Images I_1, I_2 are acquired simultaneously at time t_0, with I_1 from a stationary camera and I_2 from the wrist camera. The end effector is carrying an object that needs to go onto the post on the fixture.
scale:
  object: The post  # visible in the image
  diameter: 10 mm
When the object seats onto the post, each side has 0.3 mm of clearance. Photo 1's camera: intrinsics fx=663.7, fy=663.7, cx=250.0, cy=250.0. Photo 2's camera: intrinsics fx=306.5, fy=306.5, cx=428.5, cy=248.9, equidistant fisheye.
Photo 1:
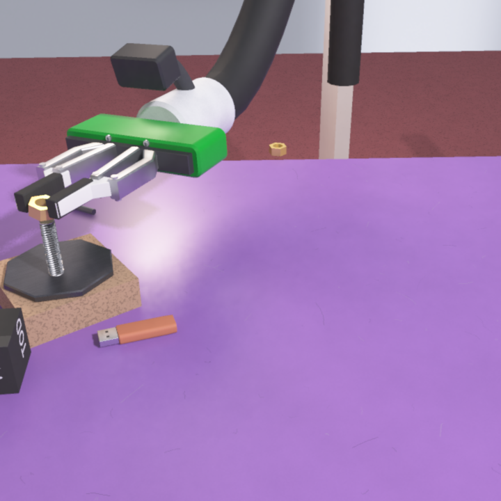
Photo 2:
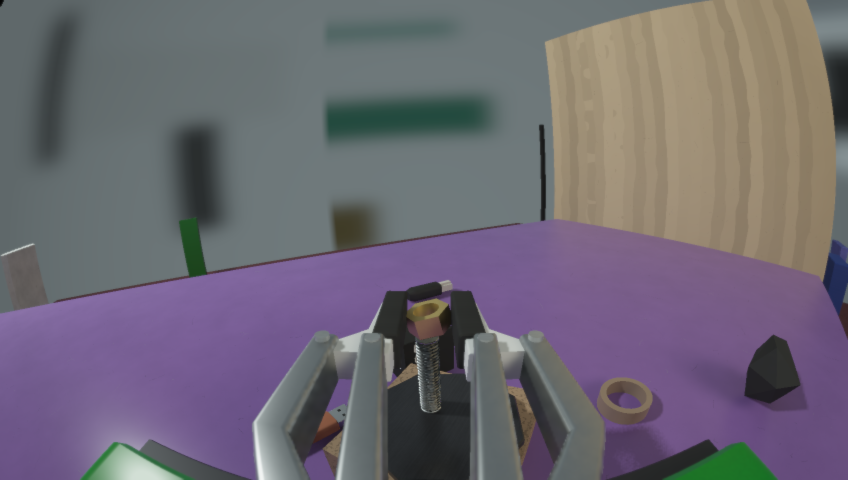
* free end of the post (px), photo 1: (46, 220)
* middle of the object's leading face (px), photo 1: (43, 213)
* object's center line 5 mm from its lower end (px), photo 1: (43, 207)
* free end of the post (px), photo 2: (427, 337)
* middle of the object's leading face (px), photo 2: (431, 327)
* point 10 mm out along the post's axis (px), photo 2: (425, 315)
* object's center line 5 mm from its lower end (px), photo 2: (428, 317)
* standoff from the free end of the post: 4.4 mm
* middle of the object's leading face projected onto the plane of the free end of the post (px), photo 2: (431, 336)
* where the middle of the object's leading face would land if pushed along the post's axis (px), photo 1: (44, 220)

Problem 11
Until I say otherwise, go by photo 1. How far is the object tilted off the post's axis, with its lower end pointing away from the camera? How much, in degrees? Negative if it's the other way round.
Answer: +8

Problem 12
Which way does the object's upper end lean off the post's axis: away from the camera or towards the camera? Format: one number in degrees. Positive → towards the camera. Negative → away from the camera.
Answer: +8

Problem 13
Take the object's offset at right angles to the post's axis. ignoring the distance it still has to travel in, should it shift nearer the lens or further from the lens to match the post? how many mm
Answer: nearer the lens, 1.3 mm

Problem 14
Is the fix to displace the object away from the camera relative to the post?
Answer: No

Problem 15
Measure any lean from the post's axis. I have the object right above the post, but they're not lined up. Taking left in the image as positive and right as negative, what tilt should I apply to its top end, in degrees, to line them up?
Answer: 9°
